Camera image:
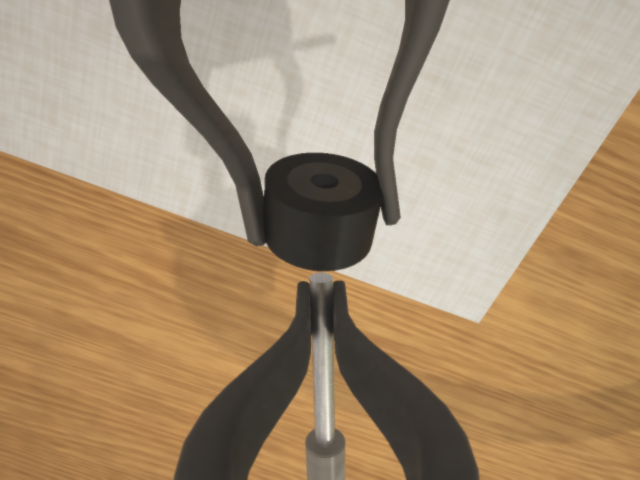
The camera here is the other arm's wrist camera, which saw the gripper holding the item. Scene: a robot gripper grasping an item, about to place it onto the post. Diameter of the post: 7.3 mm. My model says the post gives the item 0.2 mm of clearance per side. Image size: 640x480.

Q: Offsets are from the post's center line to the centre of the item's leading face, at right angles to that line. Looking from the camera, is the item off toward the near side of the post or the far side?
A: Far side
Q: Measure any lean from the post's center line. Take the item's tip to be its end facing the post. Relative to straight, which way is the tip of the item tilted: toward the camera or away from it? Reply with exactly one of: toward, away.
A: away
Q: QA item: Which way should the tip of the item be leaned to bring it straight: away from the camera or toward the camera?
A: The tip should be leaned 19.2° toward the camera.
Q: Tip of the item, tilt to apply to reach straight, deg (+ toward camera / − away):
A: 19.2°
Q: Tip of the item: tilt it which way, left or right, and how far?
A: 6.6° to the right
